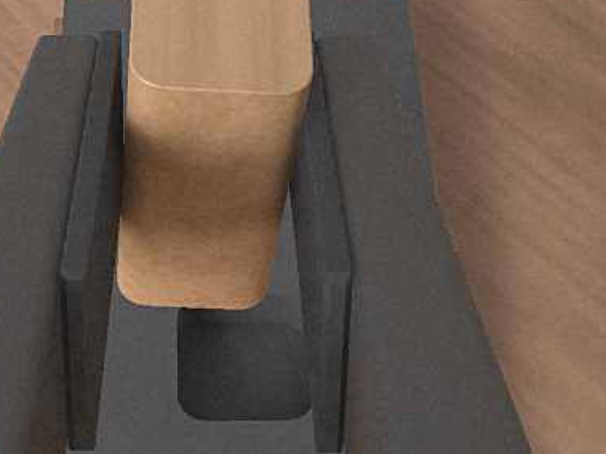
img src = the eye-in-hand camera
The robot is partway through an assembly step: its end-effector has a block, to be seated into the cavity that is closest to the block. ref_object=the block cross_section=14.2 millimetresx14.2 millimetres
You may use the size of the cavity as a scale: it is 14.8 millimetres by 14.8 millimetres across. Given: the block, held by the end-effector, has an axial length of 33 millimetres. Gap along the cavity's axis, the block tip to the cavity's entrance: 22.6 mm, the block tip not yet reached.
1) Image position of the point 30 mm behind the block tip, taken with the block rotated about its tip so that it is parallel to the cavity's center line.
[190, 51]

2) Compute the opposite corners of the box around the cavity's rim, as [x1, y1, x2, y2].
[176, 293, 317, 421]

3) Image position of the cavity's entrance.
[244, 355]

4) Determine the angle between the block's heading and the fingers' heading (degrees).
66°

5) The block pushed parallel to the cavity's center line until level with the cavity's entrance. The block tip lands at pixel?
[193, 348]

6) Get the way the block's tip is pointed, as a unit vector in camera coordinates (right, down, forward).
[-0.07, 0.66, 0.75]

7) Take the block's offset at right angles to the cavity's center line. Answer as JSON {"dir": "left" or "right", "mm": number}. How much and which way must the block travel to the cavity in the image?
{"dir": "right", "mm": 5.6}

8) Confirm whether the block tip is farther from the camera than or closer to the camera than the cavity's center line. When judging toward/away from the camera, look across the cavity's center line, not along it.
Farther

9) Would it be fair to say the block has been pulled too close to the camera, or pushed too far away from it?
pushed

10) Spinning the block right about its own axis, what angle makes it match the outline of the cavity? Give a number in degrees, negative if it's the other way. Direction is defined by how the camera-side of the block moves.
1

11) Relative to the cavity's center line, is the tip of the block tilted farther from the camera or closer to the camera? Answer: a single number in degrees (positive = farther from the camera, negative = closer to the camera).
-2

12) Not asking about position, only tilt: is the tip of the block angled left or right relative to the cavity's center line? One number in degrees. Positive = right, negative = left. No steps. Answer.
-4

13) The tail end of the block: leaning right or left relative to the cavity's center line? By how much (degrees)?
Right, 4°

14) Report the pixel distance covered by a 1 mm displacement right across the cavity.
9.2

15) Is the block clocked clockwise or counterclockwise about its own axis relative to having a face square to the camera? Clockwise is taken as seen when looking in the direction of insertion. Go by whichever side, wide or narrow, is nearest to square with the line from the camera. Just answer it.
Counterclockwise

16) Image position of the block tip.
[192, 242]

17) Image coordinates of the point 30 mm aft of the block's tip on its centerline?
[218, 41]
